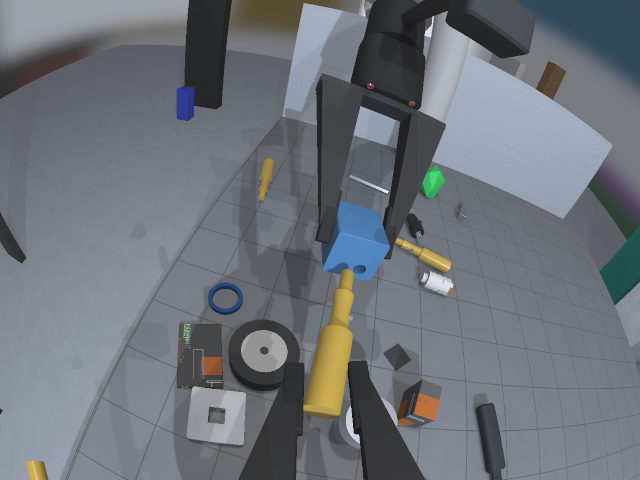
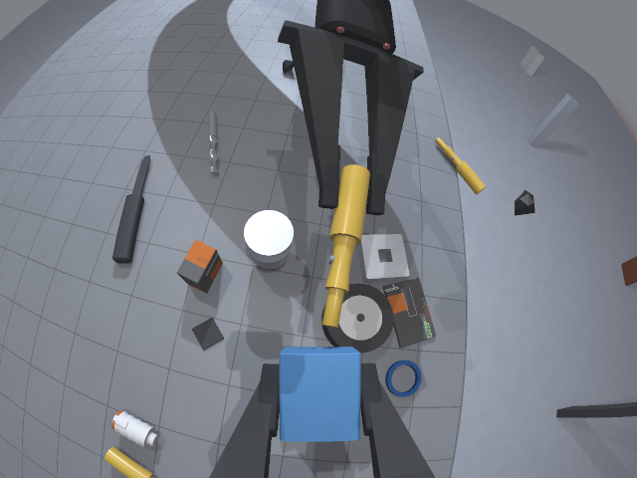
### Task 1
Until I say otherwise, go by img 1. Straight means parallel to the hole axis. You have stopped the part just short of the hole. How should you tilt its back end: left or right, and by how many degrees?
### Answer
Right, 12°
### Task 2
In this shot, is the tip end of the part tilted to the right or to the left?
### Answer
It's tilted to the right.
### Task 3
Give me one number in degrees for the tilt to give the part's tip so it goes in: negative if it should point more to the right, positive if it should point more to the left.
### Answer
+12°
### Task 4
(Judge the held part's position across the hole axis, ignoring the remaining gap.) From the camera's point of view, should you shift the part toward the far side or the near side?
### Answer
The far side
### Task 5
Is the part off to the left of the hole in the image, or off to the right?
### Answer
It's off to the left.
